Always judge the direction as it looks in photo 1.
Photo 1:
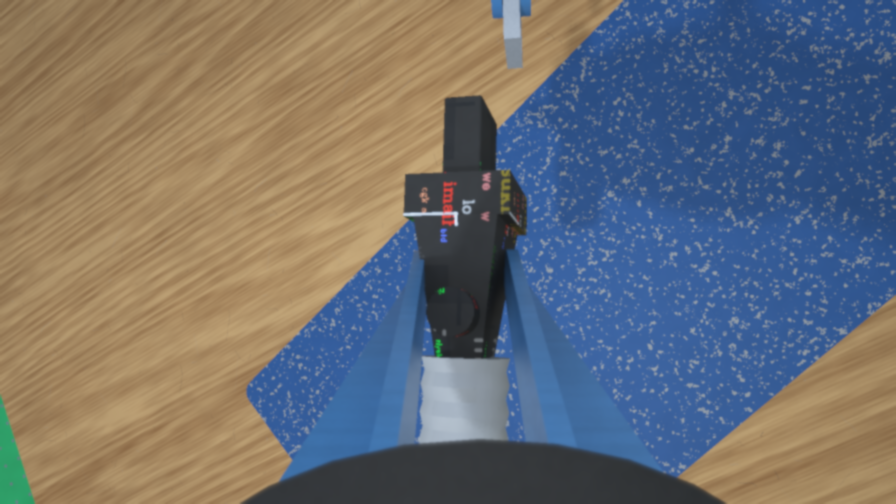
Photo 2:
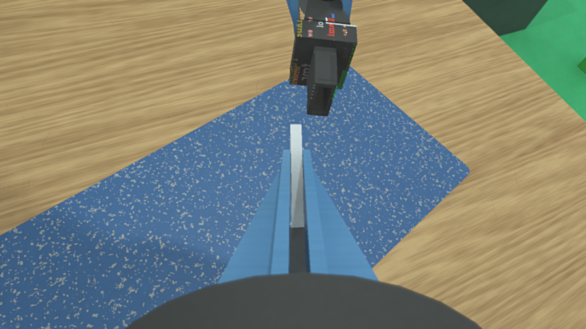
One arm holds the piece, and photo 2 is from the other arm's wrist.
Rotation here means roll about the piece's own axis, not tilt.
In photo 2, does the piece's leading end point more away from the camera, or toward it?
toward
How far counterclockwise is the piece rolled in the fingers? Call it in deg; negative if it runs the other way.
13
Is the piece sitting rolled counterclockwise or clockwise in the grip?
counterclockwise
